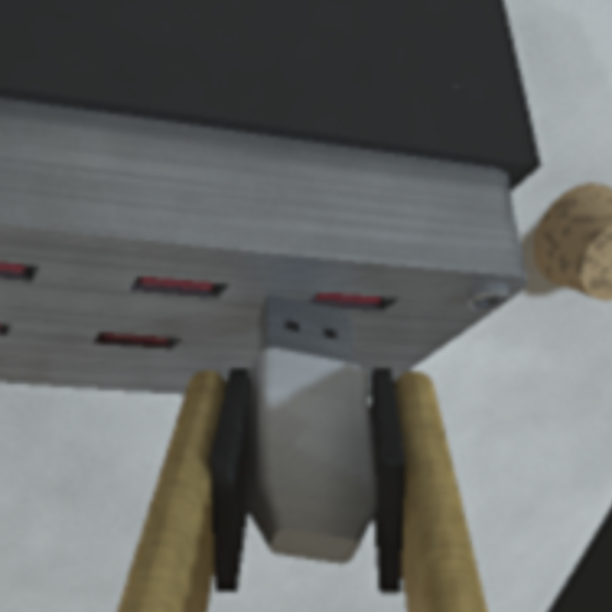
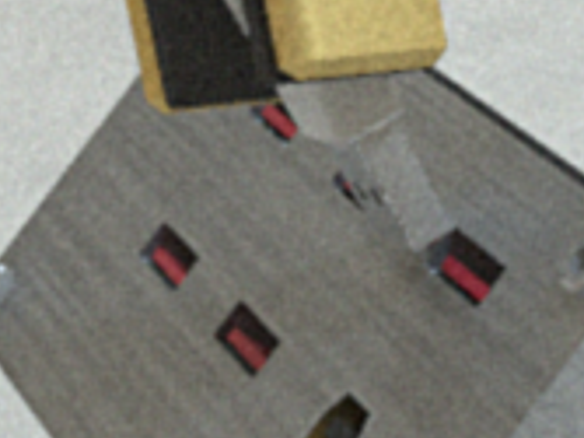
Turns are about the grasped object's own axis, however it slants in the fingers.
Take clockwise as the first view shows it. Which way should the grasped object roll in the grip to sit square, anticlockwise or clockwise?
anticlockwise
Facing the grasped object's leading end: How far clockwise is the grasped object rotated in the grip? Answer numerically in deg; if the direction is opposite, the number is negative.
-17.6
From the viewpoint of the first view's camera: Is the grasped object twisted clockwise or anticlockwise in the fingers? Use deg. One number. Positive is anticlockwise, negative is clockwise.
-17.6
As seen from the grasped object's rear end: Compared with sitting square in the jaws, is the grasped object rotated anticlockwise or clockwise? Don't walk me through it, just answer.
clockwise
